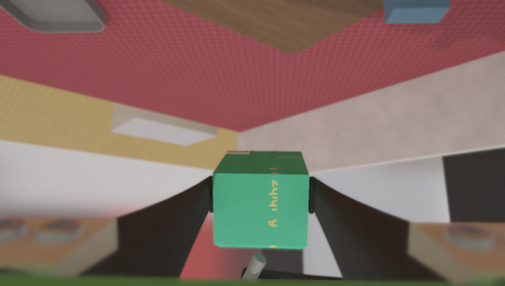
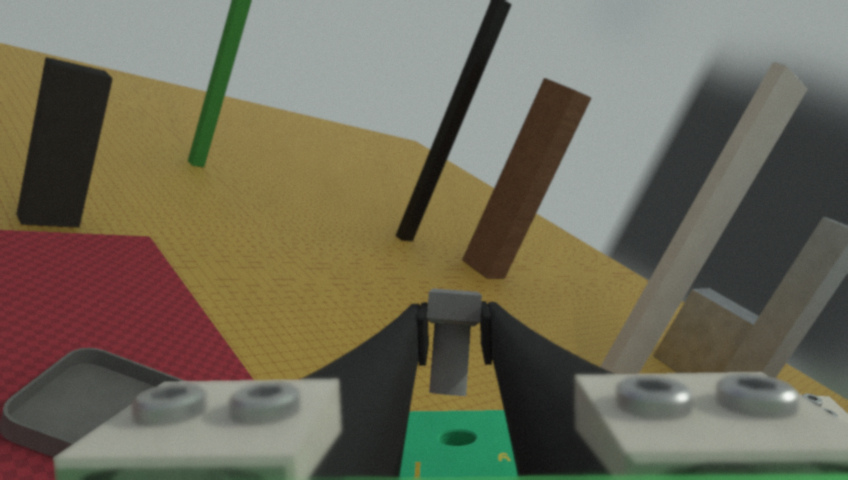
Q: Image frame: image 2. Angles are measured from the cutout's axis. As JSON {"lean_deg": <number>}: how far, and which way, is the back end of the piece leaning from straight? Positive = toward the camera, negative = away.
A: {"lean_deg": -27}

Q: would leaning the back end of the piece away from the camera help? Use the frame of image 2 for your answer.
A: no

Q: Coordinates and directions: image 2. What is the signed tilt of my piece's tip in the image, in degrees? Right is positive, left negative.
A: -6°

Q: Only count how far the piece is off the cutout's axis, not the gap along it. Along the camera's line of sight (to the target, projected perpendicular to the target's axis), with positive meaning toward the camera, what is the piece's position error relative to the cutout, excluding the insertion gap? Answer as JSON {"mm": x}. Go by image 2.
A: {"mm": 2.8}

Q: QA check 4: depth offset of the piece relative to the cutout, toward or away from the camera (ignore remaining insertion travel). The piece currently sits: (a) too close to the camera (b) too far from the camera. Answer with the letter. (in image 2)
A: a

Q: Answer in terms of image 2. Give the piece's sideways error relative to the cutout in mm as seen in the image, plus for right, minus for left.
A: -2.2 mm

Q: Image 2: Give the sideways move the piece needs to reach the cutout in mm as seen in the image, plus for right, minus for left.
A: +2.2 mm
